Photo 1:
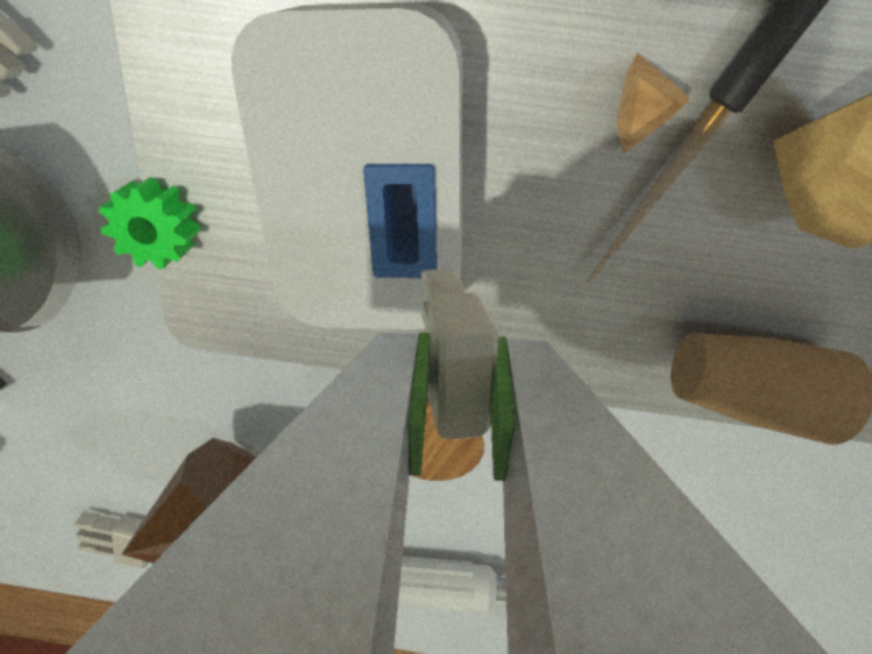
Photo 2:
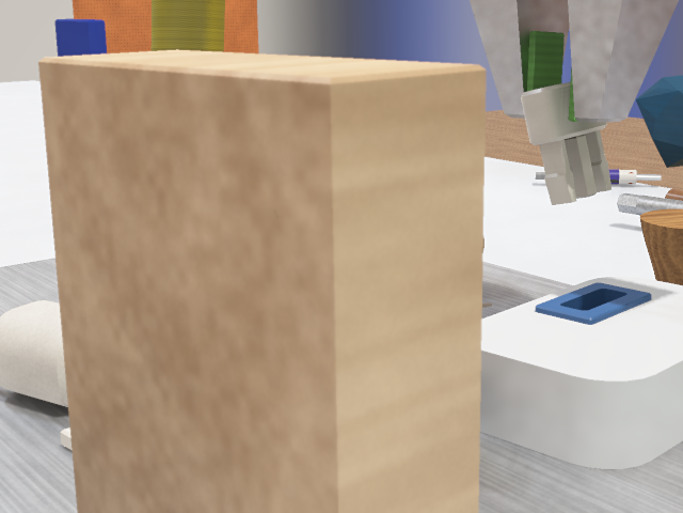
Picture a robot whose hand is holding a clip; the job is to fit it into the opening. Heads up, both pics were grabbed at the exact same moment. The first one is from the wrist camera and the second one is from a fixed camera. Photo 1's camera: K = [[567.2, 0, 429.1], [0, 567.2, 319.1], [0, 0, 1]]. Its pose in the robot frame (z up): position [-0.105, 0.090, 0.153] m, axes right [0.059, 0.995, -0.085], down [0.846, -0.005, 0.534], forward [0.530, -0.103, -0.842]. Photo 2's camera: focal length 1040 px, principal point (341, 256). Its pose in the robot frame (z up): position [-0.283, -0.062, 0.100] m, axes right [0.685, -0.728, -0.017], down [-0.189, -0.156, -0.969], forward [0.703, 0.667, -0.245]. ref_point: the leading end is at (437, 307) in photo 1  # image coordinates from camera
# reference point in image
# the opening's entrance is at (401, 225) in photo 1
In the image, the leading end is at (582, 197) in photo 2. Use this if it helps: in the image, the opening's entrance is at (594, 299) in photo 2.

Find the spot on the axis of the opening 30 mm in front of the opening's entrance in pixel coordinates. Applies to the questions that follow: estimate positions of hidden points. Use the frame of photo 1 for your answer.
(383, 283)
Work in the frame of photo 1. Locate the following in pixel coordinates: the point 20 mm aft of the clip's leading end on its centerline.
(455, 356)
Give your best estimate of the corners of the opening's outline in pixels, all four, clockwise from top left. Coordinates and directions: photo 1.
(381, 183), (416, 183), (419, 264), (387, 263)
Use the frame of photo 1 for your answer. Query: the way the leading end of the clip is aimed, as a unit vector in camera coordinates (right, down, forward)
[-0.16, -0.49, 0.86]
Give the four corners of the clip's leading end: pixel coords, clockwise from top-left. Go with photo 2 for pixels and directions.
(551, 205), (590, 192), (612, 189), (572, 202)
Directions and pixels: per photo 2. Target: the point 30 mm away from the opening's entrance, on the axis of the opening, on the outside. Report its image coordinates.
(599, 185)
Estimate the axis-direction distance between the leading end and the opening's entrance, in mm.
24.2
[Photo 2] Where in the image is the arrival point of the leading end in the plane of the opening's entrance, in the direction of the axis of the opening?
(578, 284)
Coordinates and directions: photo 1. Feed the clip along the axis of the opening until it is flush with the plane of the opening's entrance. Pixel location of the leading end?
(444, 258)
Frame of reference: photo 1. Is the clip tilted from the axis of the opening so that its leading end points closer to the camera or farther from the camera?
Farther
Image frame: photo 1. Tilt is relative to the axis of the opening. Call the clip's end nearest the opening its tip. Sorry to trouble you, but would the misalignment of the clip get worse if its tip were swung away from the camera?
Yes
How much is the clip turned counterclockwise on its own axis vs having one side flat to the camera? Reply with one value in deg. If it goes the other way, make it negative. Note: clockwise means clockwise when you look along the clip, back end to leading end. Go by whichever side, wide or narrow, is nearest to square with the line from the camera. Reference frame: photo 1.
-19
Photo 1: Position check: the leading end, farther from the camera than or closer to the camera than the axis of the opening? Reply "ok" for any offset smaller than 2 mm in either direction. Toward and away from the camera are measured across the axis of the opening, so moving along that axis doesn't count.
Farther
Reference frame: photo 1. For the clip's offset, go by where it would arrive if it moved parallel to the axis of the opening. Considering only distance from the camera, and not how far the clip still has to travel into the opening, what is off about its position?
It is too far from the camera
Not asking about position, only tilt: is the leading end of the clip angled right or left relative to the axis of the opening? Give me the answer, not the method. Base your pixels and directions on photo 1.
Left
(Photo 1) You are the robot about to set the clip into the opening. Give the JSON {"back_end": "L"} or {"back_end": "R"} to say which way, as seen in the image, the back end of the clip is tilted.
{"back_end": "R"}
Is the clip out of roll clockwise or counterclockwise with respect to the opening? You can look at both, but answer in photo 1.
Clockwise
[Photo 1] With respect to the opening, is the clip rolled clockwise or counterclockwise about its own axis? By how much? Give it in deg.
3° clockwise
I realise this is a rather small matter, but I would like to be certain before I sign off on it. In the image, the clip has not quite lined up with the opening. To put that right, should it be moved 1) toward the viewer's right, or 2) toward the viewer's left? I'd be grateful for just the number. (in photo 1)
2
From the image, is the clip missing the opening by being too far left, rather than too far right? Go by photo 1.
No
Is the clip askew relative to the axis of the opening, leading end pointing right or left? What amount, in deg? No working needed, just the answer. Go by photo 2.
13° right
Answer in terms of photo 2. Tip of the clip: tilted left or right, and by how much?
Right by 13°
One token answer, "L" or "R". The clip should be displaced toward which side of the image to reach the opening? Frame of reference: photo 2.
R
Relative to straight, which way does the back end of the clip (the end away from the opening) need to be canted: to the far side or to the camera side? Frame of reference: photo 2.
Camera side
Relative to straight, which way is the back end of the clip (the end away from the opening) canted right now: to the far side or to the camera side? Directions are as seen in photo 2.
Far side
